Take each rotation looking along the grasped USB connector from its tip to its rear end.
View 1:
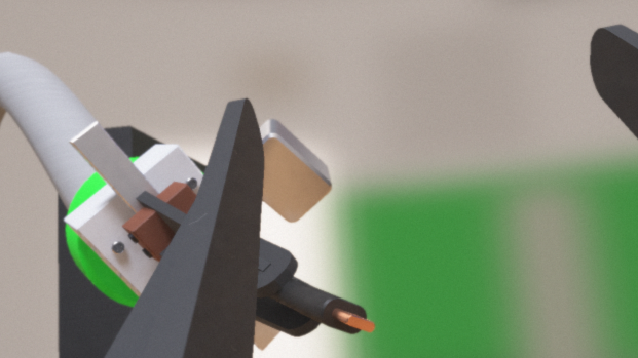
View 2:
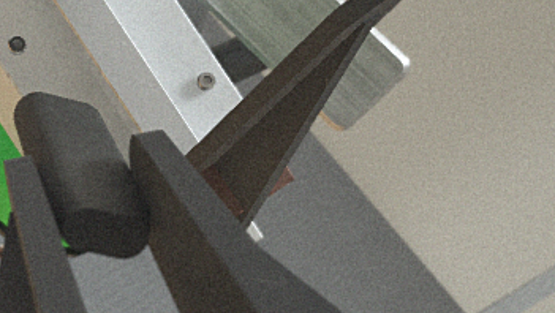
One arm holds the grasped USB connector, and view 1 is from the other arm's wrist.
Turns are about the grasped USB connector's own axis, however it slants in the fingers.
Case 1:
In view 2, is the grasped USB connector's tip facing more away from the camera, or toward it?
away
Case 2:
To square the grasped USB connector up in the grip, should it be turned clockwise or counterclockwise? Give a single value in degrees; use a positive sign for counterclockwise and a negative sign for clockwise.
-26
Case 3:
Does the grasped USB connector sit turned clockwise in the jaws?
no
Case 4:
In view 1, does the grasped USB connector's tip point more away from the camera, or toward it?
toward
